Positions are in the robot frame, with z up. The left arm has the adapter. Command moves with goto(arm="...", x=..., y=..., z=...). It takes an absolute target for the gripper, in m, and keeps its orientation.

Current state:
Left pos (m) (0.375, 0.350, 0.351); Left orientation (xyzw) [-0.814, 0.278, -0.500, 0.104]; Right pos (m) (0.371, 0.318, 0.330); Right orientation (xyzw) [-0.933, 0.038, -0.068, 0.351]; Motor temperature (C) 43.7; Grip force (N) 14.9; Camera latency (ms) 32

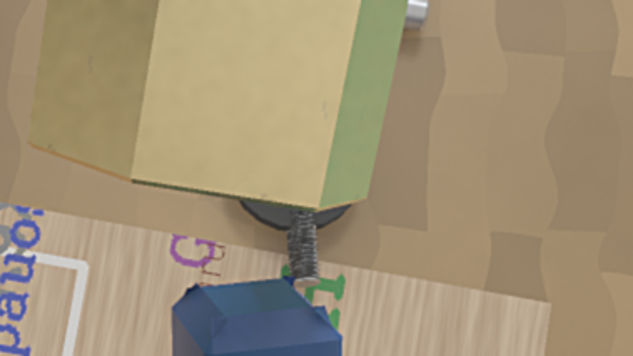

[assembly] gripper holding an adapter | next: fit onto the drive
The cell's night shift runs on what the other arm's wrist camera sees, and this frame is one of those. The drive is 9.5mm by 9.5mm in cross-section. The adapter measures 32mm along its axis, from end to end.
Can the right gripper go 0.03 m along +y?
goto(arm="right", x=0.371, y=0.348, z=0.330)
